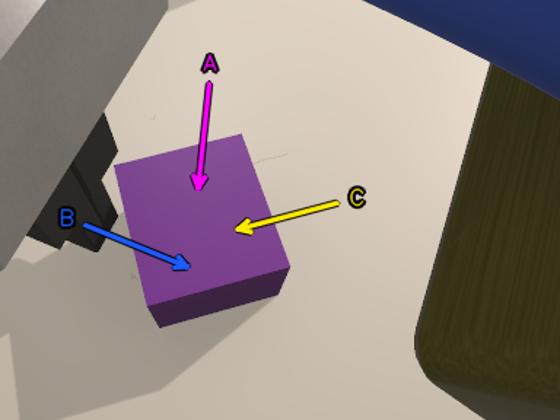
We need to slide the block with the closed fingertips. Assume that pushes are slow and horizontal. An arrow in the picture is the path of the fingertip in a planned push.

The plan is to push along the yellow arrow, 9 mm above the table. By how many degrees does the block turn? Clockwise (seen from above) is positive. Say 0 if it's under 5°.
0
